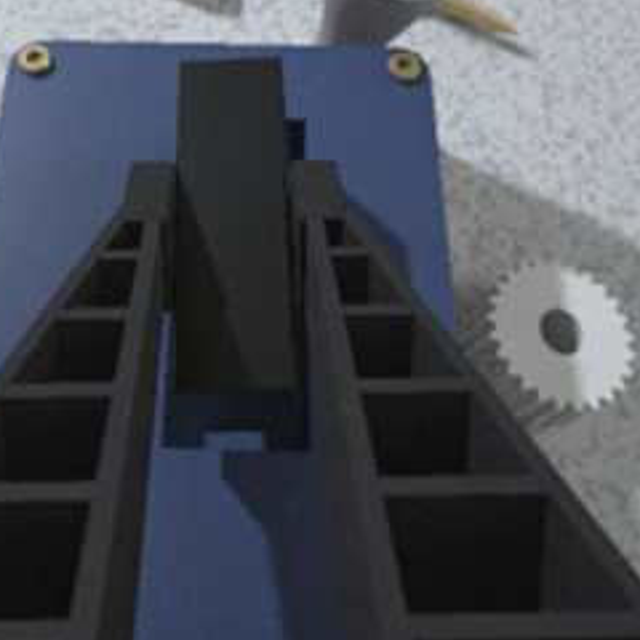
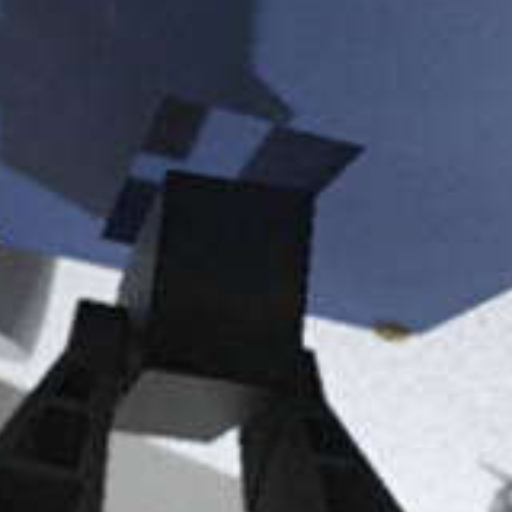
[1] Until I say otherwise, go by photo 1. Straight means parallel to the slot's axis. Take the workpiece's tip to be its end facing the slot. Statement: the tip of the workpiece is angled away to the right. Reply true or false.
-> true
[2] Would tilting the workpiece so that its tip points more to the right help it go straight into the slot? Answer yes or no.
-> no
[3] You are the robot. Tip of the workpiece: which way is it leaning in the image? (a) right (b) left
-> a
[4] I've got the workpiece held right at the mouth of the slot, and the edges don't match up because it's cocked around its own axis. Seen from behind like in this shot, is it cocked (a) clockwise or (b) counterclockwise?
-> b
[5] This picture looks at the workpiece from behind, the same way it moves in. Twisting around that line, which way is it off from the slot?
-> Counterclockwise.
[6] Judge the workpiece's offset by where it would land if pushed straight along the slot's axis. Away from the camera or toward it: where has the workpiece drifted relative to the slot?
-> Toward it
